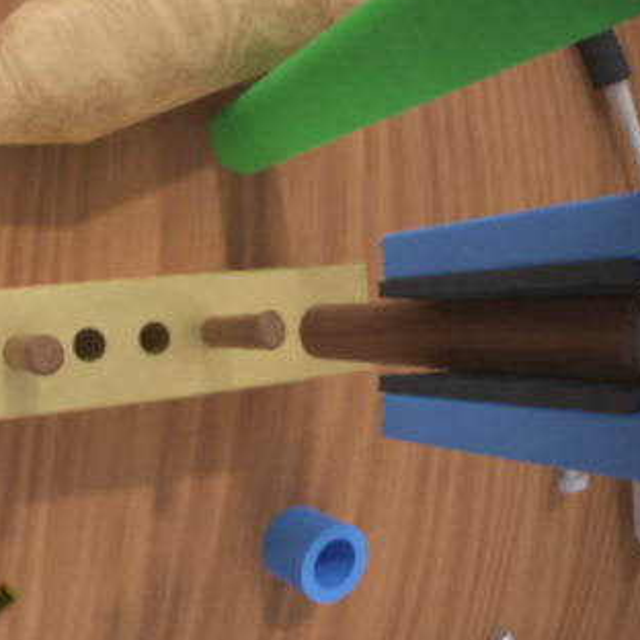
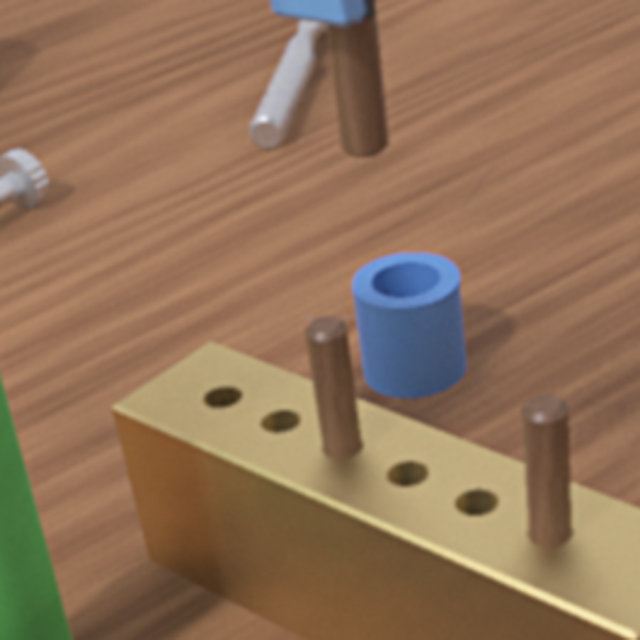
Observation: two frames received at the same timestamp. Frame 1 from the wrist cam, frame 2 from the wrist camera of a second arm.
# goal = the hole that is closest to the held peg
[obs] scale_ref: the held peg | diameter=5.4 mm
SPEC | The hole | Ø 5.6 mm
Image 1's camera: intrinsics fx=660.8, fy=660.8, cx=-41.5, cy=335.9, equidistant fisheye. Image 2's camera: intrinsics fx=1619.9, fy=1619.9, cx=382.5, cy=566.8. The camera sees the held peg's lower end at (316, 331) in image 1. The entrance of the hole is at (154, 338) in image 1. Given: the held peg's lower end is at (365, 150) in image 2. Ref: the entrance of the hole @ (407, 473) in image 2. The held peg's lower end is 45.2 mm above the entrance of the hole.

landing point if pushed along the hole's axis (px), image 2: (403, 476)
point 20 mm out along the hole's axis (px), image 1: (208, 338)
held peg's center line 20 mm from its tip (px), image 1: (462, 335)
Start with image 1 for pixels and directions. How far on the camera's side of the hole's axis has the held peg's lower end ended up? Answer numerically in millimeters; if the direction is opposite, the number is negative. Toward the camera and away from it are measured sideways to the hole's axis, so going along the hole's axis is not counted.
0
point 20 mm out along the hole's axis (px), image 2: (392, 341)
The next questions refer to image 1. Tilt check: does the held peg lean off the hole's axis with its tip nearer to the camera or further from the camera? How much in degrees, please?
nearer, 0.6°
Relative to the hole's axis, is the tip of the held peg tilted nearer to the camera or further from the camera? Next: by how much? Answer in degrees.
nearer, 0.6°
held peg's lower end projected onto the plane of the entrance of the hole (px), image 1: (154, 333)
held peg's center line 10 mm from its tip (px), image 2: (356, 62)
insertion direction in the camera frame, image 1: [-0.08, 0.00, 1.00]
